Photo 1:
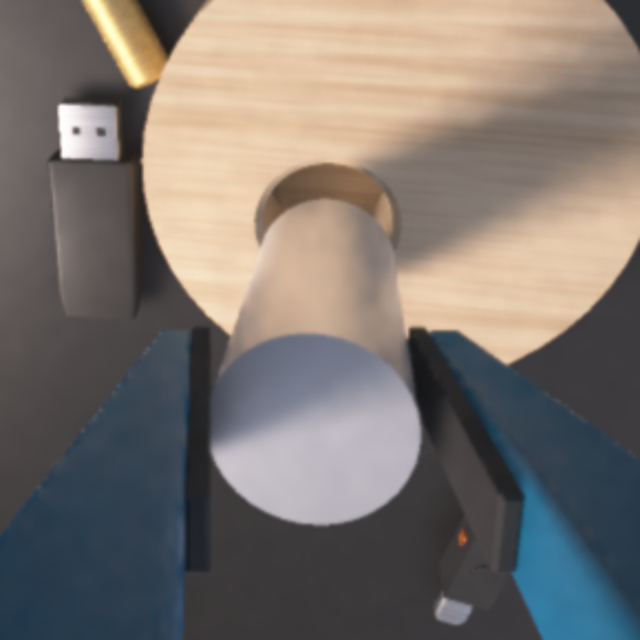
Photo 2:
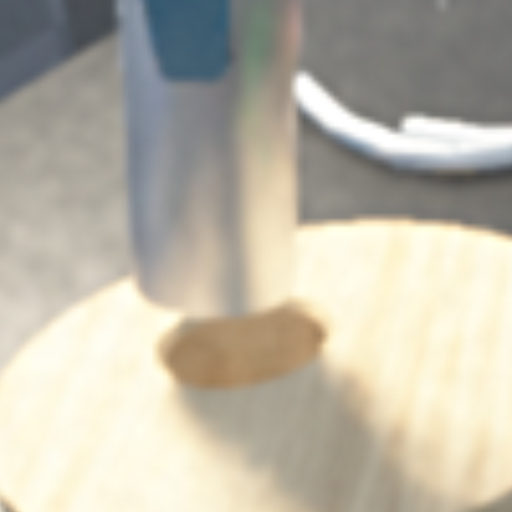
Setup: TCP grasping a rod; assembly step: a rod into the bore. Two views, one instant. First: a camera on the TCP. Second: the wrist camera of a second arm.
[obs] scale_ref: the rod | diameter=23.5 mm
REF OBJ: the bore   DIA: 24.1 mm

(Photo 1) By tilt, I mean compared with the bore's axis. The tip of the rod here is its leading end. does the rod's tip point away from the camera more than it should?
yes
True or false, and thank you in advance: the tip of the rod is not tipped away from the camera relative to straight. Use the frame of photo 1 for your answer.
False
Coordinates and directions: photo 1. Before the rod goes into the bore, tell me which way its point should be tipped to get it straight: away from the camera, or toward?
Toward
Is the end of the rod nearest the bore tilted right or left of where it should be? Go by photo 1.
right
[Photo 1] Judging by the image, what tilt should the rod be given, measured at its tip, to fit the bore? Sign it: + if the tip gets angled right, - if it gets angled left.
-2°
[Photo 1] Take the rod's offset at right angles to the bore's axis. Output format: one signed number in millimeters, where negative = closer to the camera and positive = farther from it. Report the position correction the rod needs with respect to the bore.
-2.4
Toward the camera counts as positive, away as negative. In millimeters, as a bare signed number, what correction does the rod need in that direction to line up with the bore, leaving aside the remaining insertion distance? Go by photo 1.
2.4
